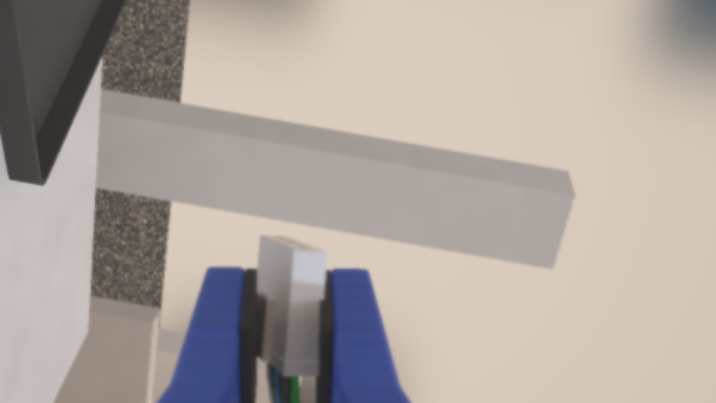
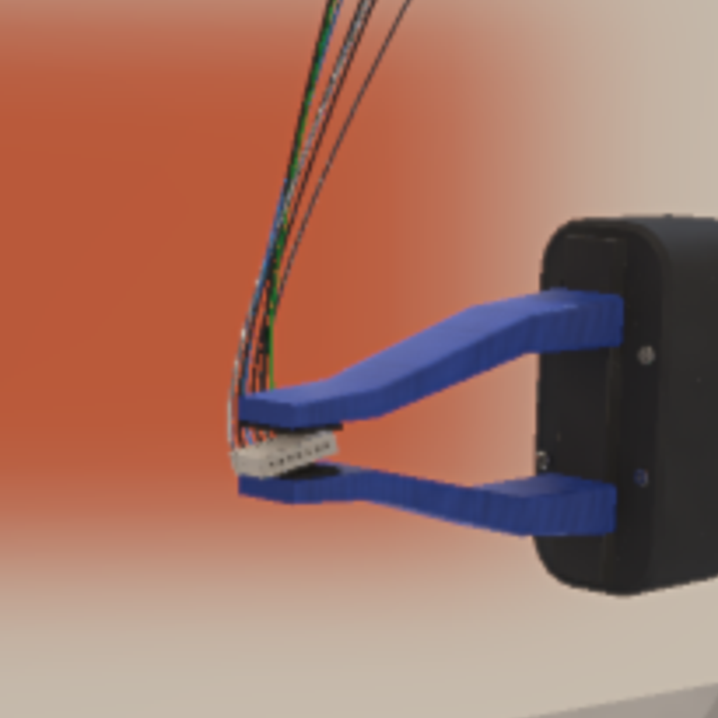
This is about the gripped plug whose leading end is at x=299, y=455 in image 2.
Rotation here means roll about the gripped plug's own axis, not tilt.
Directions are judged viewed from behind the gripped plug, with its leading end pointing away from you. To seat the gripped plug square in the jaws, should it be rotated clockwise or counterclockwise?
Counterclockwise
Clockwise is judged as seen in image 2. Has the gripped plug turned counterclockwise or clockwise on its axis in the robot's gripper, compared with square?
Counterclockwise
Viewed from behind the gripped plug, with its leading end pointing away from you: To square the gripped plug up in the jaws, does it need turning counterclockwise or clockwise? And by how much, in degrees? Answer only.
Counterclockwise, 16°
